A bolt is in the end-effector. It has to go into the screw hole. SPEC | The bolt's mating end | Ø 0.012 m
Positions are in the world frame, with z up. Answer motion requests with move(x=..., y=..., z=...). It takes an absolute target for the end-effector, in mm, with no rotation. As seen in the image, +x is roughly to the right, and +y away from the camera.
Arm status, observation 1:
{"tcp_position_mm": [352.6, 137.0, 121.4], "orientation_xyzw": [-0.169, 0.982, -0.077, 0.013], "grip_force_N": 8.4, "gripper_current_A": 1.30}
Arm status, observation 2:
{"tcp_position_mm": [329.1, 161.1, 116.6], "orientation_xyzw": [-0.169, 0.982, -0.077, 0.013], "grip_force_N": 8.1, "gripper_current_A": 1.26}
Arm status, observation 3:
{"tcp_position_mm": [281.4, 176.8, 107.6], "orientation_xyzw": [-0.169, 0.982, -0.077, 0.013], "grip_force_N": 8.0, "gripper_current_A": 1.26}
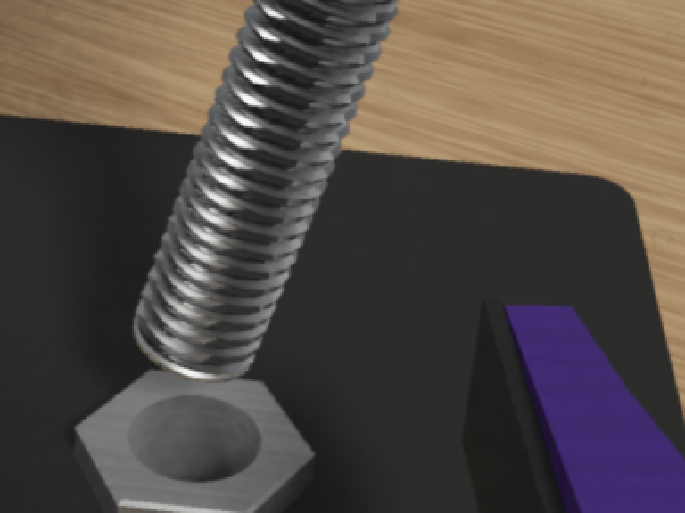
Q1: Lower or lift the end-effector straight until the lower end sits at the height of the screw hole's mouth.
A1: move(x=281.4, y=176.8, z=98.4)

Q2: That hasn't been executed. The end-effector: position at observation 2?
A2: [329.1, 161.1, 116.6]

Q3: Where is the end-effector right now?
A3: [281.4, 176.8, 107.6]

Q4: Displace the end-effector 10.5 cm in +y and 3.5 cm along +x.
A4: move(x=316.4, y=281.8, z=107.6)
